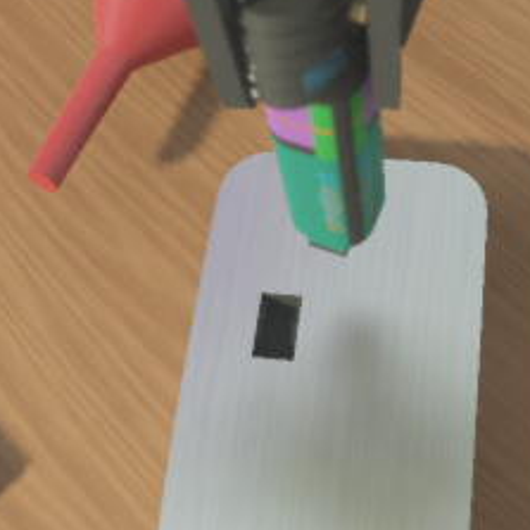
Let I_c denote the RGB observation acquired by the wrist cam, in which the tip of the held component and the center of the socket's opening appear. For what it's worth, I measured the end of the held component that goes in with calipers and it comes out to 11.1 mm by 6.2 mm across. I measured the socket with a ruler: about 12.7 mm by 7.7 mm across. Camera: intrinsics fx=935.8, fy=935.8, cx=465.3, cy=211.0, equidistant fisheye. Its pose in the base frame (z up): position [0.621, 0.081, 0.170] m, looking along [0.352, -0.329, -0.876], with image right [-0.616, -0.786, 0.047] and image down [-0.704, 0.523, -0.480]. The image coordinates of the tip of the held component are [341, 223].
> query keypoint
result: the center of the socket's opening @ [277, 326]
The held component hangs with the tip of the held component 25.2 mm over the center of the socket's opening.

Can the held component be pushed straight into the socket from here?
No. Roll the held component 15° counterclockwise, as seen from its back end. Move the held component 14.7 mm left and 3.7 mm towards the camera. Then guide it straight in.

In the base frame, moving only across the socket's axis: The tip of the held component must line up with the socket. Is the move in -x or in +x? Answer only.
+x

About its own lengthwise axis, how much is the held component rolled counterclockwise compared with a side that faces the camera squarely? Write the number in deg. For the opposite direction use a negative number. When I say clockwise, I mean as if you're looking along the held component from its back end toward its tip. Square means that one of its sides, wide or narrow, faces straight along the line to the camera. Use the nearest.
-30

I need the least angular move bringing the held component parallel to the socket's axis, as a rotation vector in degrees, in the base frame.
[0, 0, 0]

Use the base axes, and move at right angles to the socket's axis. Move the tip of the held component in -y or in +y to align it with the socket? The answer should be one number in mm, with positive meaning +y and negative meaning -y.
15.1

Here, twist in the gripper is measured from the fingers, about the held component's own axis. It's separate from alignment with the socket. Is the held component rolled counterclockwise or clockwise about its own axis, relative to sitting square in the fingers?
Clockwise

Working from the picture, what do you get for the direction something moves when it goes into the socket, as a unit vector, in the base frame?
[0.00, 0.00, -1.00]
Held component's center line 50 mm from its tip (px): [312, 16]
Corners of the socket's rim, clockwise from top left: [261, 292], [302, 295], [293, 361], [251, 357]
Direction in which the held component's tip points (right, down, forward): [-0.05, 0.48, 0.88]
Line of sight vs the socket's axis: 23°
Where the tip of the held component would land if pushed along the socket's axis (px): [350, 288]
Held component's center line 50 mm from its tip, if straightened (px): [312, 16]
